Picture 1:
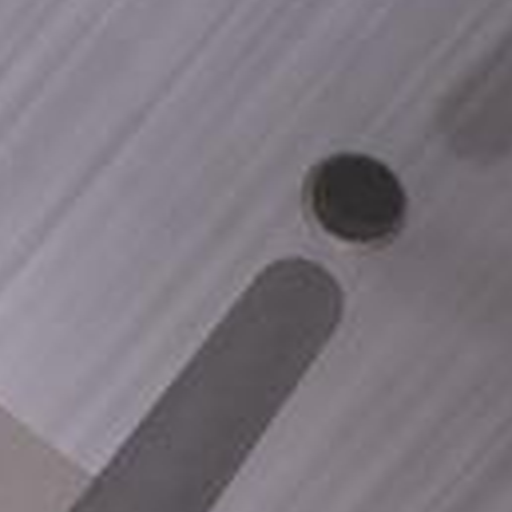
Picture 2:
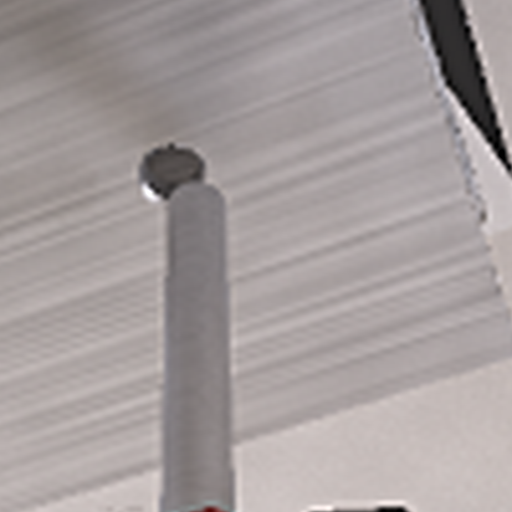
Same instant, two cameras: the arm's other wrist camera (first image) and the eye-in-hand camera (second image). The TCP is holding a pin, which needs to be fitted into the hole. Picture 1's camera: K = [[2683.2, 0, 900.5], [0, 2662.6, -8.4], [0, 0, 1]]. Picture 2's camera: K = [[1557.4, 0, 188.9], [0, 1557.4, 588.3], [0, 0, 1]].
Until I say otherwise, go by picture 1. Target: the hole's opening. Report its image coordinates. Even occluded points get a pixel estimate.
[354, 203]
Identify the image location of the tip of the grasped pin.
[297, 301]
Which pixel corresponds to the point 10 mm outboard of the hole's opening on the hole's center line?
[320, 249]
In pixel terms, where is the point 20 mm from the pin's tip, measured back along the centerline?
[214, 413]
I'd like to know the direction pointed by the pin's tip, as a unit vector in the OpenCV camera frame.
[0.06, -0.26, 0.96]
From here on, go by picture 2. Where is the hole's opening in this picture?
[172, 176]
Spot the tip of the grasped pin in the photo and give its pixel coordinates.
[196, 209]
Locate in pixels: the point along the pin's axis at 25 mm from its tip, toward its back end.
[197, 337]
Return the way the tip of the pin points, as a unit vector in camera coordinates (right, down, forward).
[0.00, -0.70, 0.71]
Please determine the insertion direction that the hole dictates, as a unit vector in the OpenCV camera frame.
[0.00, -0.70, 0.71]
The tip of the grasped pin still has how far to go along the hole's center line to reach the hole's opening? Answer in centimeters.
1.2 cm
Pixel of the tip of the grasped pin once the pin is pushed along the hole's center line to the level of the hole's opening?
[196, 157]
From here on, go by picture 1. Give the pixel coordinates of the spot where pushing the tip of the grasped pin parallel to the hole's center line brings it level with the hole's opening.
[338, 245]
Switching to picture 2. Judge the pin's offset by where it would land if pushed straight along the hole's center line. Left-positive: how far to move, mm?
3 mm
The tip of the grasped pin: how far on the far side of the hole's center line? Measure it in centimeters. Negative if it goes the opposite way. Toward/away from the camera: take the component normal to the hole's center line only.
-0.2
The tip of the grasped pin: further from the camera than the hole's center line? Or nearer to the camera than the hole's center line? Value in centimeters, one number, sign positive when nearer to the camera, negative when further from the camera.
0.2
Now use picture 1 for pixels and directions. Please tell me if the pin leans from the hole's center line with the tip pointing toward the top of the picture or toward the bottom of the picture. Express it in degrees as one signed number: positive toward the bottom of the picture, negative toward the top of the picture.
0
